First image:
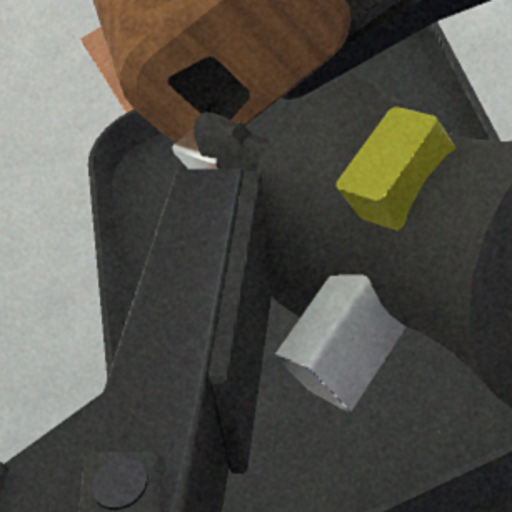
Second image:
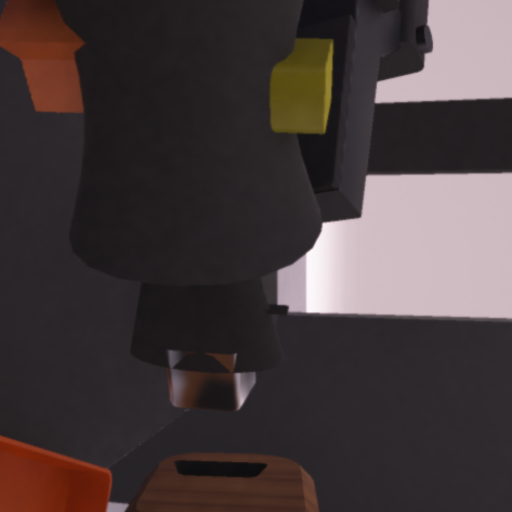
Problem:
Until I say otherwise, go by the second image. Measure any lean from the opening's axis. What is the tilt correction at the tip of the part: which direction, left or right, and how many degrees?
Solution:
Left, 4°

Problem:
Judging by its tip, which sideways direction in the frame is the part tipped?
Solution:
Right

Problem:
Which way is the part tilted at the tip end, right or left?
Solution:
Right

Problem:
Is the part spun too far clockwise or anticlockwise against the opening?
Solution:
clockwise

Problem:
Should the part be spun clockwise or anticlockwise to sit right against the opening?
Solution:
anticlockwise

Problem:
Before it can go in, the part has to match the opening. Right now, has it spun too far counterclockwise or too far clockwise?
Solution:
clockwise

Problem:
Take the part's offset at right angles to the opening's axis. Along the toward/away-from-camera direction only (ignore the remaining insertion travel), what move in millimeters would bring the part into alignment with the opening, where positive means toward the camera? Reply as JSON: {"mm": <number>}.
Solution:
{"mm": 5}

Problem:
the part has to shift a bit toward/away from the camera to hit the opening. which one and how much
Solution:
toward, 5 mm

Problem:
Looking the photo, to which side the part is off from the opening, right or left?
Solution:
Left

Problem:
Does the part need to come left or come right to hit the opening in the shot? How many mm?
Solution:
Right, 2 mm

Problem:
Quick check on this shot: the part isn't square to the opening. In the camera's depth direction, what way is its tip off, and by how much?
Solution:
Away from the camera, 30°
